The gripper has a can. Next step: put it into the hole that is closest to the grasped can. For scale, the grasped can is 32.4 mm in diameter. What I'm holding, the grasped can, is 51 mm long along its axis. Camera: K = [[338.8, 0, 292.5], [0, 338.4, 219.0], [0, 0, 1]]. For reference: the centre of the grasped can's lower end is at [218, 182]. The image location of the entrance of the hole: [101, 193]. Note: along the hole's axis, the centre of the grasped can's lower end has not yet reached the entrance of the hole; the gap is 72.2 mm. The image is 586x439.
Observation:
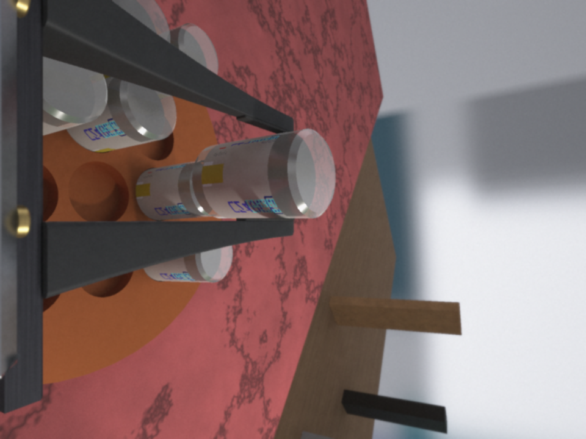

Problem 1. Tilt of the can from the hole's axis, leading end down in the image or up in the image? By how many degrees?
2° up
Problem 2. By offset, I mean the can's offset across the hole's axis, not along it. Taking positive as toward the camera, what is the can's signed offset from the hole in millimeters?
-5.5 mm
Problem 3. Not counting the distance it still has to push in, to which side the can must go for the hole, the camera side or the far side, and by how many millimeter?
To the camera side, 5.5 mm.
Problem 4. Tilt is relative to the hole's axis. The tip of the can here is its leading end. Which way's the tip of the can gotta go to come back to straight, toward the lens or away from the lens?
Toward
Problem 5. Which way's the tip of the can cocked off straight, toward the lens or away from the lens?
Away
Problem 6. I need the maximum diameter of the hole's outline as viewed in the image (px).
66
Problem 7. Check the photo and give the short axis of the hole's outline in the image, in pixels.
58
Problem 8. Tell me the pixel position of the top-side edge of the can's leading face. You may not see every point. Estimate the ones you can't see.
[213, 150]
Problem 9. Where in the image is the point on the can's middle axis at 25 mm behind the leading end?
[261, 178]
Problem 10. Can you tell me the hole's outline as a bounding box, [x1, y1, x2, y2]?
[68, 161, 129, 224]
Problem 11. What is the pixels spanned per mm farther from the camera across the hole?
1.8
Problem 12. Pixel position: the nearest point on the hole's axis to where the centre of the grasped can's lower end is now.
[209, 178]
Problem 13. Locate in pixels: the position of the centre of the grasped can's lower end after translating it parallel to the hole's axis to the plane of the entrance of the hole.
[111, 196]
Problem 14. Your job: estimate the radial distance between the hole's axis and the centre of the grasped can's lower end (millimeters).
6.0
